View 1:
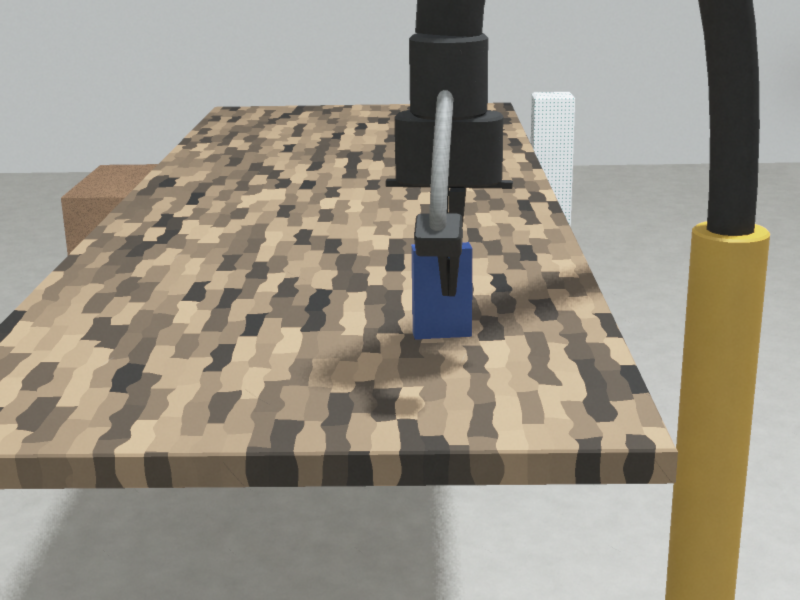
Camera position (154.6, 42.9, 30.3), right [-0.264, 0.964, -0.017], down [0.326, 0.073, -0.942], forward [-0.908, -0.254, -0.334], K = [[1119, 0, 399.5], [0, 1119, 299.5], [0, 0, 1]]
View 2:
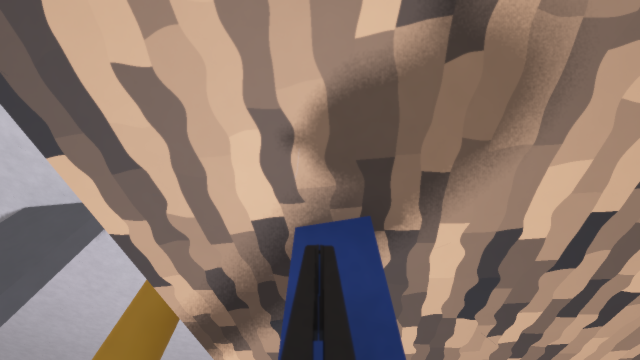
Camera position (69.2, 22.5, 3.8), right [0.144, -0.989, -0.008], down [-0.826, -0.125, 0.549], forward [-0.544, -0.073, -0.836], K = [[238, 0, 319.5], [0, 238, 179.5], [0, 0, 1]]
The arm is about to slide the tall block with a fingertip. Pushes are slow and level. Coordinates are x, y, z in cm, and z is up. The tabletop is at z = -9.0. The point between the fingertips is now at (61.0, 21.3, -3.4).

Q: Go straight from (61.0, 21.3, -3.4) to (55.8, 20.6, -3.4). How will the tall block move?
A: It starts to tip over.
